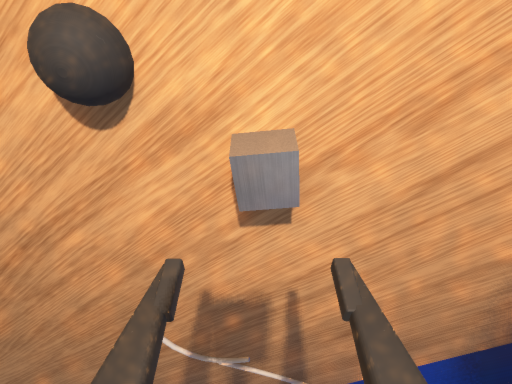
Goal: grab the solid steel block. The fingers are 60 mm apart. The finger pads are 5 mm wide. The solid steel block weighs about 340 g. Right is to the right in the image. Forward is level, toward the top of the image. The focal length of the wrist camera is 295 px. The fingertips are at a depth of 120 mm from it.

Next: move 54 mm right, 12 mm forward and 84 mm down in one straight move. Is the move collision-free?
No.

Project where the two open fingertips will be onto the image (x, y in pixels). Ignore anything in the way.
(296, 136) and (396, 135)

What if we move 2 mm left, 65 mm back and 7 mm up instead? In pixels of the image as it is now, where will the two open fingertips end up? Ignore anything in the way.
(197, 351) and (310, 350)

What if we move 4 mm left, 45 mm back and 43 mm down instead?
(202, 251) and (299, 251)
